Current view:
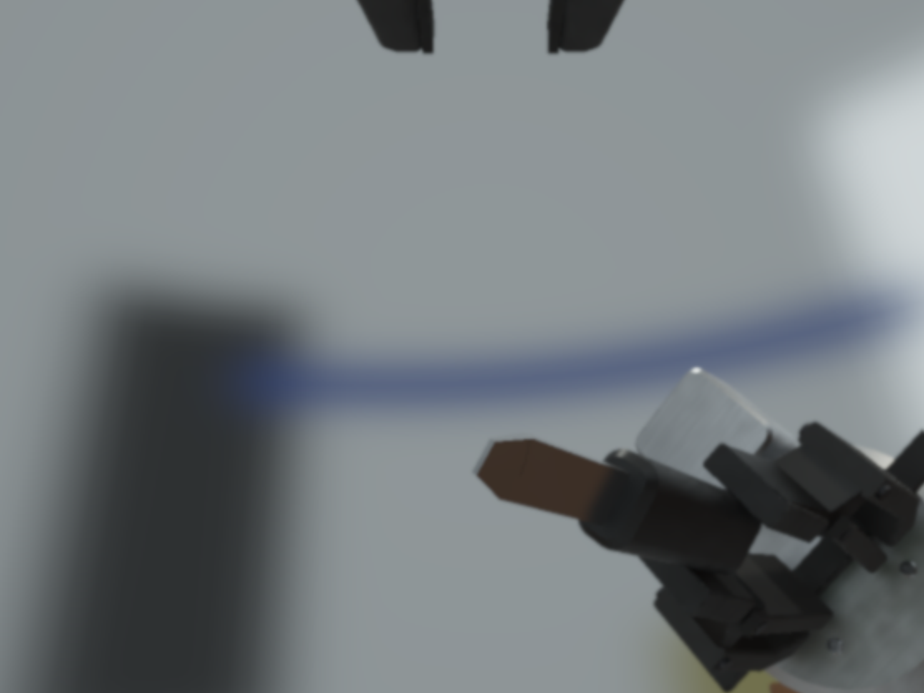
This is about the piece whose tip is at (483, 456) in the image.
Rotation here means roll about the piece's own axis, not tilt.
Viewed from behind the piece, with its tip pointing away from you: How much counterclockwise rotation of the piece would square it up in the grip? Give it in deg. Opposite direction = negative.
+13
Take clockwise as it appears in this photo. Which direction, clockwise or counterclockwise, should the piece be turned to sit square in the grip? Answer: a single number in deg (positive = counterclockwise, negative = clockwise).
-13
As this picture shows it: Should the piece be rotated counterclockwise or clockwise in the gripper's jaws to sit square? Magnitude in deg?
13° clockwise
